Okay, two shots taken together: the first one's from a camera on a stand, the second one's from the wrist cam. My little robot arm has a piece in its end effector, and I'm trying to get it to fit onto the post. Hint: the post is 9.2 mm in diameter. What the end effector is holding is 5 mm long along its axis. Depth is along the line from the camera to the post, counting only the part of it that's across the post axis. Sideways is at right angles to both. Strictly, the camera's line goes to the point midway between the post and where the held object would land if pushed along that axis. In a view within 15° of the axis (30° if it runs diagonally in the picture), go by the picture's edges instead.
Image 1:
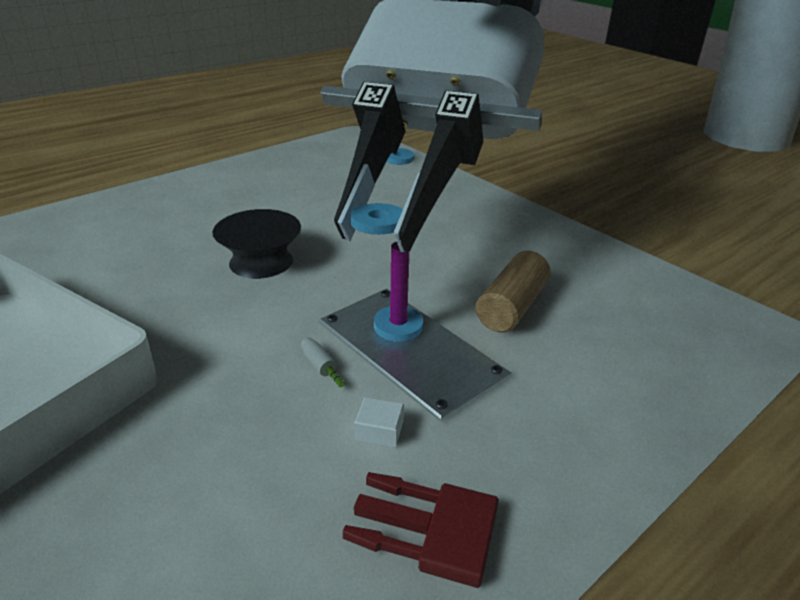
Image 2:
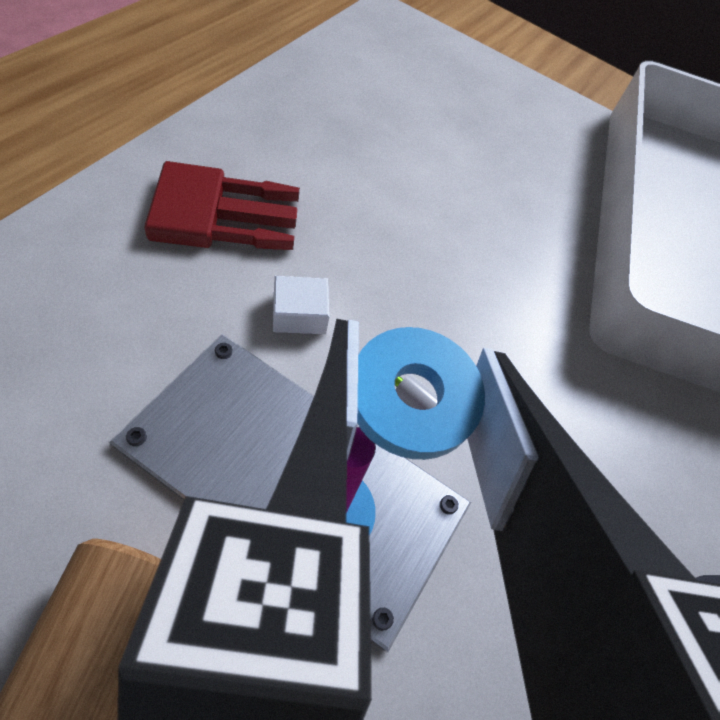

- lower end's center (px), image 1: [378, 223]
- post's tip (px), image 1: [400, 245]
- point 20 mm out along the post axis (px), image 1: [401, 208]
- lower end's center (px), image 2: [413, 396]
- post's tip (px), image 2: [354, 446]
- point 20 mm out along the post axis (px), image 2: [371, 402]
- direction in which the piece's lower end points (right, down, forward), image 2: [-0.19, 0.46, 0.87]
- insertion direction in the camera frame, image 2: [-0.16, 0.51, 0.84]
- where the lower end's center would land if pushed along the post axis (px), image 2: [397, 425]
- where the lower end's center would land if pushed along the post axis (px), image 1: [378, 248]
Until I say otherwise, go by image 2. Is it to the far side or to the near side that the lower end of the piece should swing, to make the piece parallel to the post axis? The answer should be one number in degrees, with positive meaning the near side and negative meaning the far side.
2
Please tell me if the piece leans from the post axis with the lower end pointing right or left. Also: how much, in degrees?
left, 3 degrees
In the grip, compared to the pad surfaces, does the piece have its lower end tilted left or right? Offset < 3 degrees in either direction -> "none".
none
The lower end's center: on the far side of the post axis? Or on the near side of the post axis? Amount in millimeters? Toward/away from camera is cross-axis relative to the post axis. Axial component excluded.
far side, 8.8 mm
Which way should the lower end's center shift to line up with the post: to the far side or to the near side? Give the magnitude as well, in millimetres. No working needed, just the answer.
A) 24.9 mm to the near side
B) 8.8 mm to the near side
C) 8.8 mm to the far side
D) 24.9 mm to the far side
B
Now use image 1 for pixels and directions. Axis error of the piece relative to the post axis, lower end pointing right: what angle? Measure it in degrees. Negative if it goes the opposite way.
1
